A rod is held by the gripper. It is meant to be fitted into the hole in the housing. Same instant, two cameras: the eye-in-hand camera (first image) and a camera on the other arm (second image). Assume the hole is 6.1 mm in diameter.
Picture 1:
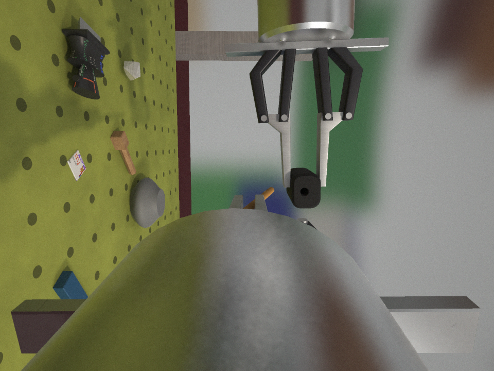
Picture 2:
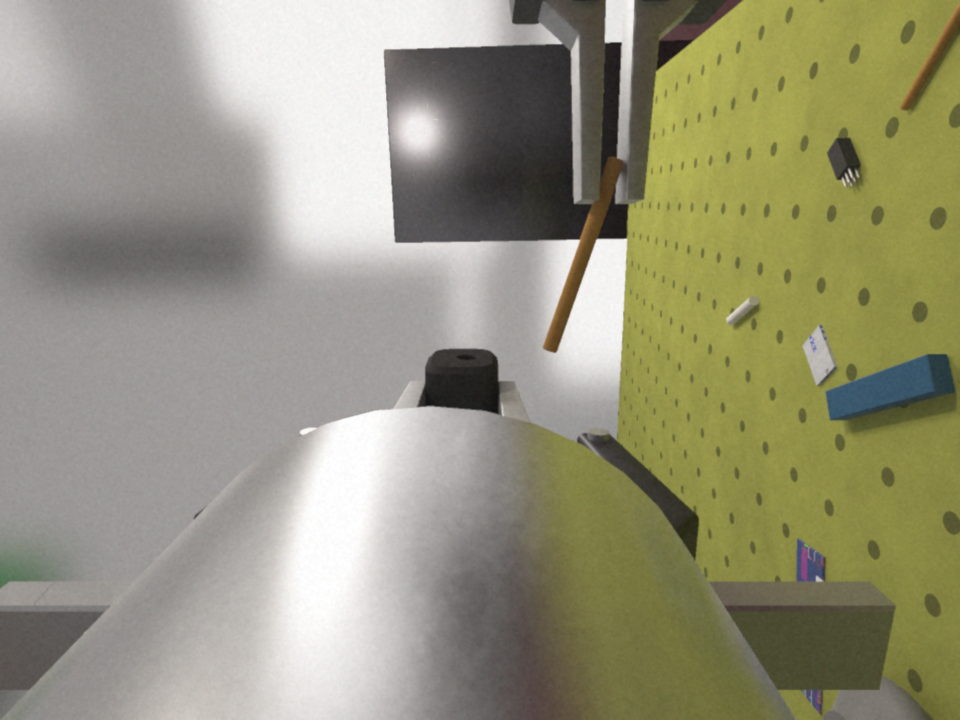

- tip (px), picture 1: [271, 189]
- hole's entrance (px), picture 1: [304, 191]
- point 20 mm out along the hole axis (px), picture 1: [309, 197]
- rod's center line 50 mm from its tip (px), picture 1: [249, 207]
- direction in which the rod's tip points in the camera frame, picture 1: [0.33, -0.20, 0.92]
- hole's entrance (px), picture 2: [467, 357]
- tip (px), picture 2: [549, 350]
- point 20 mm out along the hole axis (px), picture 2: [467, 292]
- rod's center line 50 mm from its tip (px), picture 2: [606, 187]
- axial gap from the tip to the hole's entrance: 2.6 mm
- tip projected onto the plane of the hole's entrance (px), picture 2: [549, 358]
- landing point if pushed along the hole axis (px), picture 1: [271, 189]
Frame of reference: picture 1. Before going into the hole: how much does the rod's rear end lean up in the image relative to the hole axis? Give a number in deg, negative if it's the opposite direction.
-2
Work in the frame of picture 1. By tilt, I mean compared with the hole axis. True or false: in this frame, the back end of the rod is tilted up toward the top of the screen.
False
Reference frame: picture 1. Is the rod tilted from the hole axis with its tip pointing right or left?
right
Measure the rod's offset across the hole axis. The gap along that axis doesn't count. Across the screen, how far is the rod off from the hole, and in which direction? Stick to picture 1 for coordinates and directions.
25.1 mm to the left
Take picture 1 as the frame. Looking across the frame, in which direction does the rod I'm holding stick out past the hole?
To the left.
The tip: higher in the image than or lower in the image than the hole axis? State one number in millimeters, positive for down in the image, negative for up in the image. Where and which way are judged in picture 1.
-1.7
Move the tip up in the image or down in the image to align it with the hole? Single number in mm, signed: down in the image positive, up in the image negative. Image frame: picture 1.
+1.7
